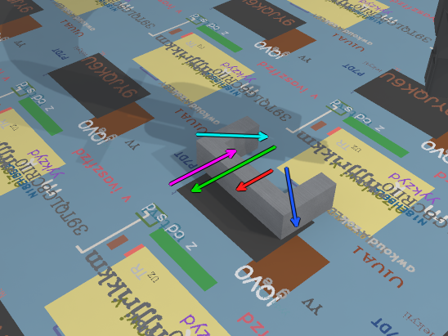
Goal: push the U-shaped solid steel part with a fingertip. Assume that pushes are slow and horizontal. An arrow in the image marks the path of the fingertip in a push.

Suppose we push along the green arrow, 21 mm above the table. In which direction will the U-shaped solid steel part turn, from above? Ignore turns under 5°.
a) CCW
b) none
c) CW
a
